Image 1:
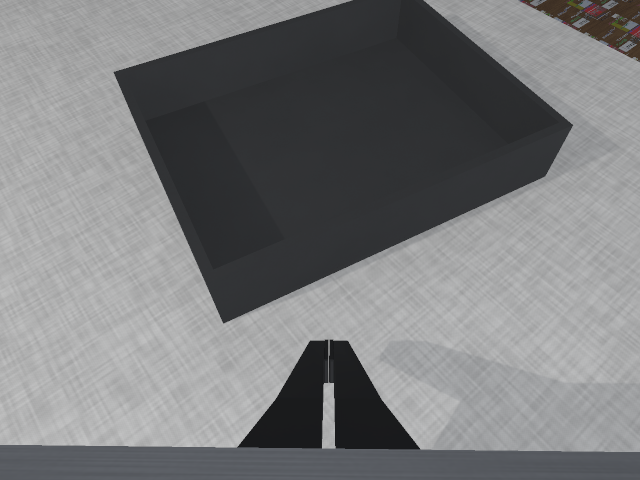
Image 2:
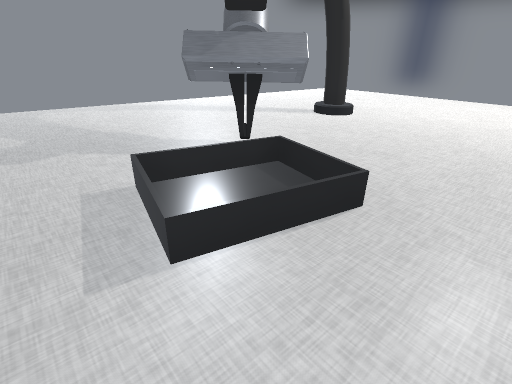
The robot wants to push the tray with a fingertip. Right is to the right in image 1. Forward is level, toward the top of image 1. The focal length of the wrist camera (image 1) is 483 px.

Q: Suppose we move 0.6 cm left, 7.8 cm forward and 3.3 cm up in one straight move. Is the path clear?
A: Yes

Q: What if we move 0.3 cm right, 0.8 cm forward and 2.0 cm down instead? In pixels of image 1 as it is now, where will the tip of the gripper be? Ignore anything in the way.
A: (335, 349)

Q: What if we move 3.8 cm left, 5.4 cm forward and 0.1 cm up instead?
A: (228, 217)
